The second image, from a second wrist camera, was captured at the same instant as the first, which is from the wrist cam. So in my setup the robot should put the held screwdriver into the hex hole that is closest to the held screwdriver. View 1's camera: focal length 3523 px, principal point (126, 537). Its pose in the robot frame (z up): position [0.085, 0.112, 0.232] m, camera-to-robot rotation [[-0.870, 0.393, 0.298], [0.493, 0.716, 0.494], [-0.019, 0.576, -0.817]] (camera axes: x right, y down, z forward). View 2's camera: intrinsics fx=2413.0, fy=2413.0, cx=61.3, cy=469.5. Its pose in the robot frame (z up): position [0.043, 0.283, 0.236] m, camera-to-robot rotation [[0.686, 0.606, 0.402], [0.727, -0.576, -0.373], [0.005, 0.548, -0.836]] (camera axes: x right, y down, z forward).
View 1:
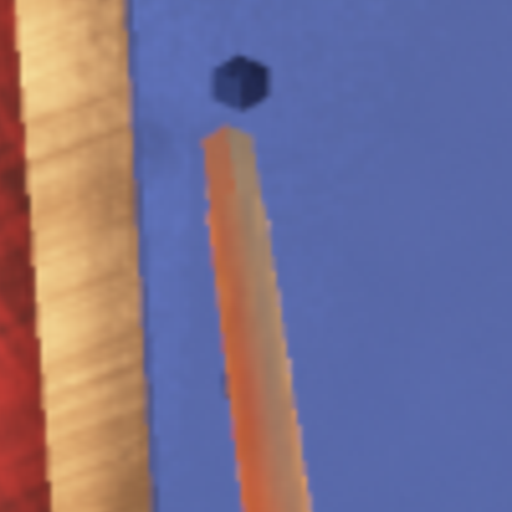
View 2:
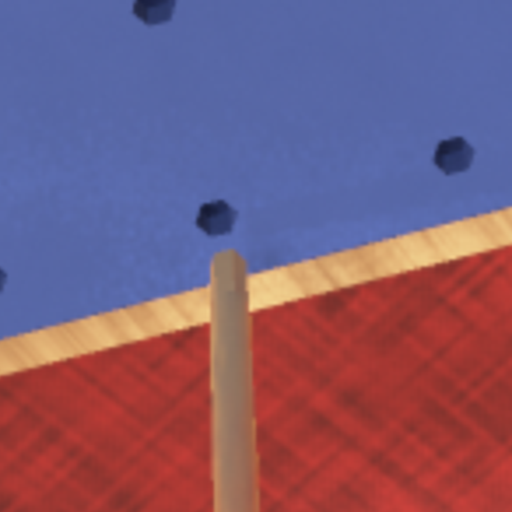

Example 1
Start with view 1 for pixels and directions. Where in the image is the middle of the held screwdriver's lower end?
(228, 148)
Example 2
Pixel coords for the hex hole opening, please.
(240, 83)
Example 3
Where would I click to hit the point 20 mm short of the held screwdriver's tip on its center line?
(247, 291)
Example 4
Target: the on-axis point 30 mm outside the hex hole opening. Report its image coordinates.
(244, 306)
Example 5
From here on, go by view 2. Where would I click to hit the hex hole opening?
(216, 218)
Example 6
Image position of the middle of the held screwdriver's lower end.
(227, 264)
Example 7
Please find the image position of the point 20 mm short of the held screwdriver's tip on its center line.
(231, 357)
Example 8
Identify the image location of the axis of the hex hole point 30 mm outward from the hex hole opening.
(235, 365)
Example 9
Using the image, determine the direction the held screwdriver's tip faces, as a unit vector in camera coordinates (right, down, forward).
[0.04, -0.51, 0.86]
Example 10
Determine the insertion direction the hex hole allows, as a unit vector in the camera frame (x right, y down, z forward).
[-0.01, -0.55, 0.84]
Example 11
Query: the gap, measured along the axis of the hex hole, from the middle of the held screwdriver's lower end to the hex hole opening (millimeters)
8.6
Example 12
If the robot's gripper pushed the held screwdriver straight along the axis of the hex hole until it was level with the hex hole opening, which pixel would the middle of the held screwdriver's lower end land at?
(222, 225)
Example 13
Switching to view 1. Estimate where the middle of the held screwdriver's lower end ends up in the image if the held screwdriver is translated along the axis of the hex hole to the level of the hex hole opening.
(227, 89)
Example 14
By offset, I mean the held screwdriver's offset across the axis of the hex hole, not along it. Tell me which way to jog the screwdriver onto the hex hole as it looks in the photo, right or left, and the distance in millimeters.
Right, 0.9 millimeters
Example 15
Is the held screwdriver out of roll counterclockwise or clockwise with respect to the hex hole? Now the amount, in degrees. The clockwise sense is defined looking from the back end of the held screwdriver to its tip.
1 degree counterclockwise
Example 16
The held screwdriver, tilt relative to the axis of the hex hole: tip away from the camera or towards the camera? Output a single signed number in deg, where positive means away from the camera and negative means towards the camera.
2
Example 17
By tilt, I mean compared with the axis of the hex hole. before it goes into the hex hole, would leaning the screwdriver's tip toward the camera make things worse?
no
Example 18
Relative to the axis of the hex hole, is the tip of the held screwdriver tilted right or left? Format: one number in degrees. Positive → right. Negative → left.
-3
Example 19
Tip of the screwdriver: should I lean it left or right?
Right.
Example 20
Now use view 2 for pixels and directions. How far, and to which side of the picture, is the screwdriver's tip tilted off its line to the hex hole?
2° to the right
